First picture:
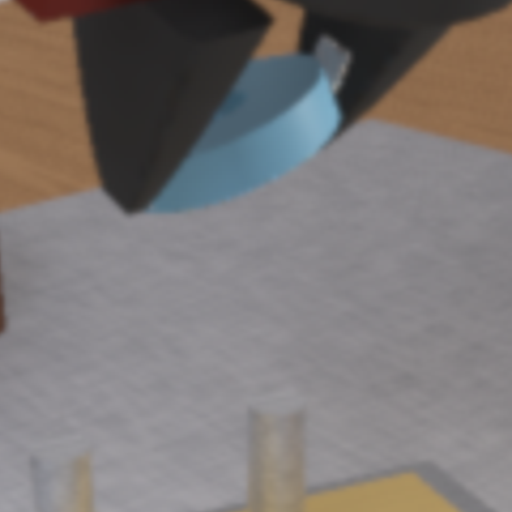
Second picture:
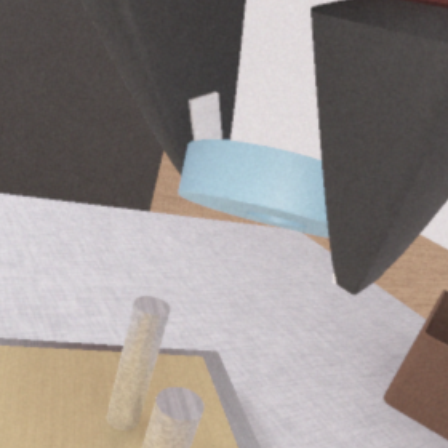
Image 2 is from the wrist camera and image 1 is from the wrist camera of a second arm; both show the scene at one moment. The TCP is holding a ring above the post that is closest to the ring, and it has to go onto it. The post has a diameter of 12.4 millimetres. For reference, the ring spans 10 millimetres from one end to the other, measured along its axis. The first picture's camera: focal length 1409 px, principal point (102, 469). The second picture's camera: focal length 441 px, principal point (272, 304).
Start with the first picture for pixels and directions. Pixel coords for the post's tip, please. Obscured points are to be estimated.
(276, 401)

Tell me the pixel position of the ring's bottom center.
(229, 155)

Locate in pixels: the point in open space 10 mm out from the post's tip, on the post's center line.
(276, 358)

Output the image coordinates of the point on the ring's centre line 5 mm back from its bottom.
(221, 133)

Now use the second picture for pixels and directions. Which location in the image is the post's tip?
(180, 402)

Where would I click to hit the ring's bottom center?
(276, 219)

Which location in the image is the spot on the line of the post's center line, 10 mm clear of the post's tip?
(190, 372)

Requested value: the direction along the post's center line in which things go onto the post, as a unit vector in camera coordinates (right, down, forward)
[-0.33, 0.85, 0.41]

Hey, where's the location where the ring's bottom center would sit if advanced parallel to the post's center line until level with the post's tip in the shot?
(214, 390)

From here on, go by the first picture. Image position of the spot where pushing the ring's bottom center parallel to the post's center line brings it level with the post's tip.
(233, 387)

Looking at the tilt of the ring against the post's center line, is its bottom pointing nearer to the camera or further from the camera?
Further

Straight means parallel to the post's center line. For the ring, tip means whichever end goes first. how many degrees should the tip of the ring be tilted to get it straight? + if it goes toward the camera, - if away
+5.5°

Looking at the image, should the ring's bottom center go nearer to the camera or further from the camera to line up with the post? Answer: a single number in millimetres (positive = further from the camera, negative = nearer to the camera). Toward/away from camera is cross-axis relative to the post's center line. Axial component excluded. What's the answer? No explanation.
-8

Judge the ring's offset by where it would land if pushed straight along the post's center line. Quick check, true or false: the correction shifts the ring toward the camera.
True

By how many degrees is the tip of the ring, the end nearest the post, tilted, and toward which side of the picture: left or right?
18.8° to the right

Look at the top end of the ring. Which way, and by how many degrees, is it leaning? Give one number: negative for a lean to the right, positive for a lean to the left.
+18.8°

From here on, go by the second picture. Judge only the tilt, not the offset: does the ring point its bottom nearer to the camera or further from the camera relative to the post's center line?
Nearer

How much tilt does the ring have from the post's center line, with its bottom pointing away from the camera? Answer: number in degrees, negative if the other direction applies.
-18.7
